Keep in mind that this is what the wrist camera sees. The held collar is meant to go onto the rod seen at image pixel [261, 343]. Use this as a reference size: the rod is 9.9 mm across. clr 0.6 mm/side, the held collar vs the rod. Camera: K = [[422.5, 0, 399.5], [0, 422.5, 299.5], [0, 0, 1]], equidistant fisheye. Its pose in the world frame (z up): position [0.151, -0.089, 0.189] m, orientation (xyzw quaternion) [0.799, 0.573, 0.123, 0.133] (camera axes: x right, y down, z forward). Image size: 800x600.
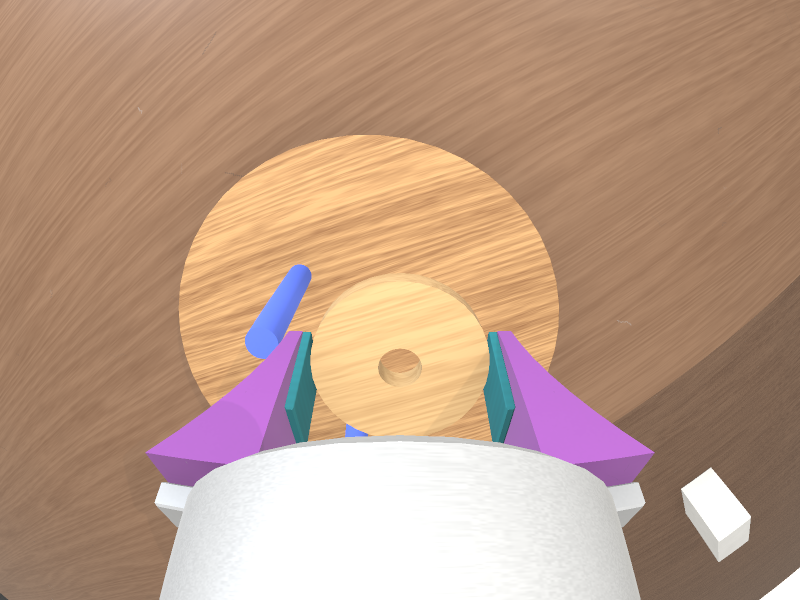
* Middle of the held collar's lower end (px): [400, 354]
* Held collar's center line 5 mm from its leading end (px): [400, 363]
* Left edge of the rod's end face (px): [245, 339]
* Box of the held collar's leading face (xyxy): [315, 273, 483, 423]
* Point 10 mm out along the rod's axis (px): [252, 360]
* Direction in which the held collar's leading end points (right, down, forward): [0.00, -0.34, 0.94]
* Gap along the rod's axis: 0.0029 m
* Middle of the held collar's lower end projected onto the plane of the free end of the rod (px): [399, 349]
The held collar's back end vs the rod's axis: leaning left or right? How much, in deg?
Left, 3 deg
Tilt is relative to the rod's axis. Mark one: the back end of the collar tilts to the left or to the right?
left
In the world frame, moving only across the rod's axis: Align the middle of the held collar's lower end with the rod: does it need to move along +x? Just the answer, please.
No
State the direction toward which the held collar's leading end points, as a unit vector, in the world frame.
[0.03, 0.04, -1.00]
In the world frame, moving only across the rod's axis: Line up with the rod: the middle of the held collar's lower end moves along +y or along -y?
-y
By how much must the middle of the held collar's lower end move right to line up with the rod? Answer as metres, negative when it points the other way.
-0.0380
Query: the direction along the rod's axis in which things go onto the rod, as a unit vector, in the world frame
[0.00, 0.00, -1.00]
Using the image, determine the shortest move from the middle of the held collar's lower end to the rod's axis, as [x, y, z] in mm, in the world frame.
[-14.4, -36.0, 0.0]
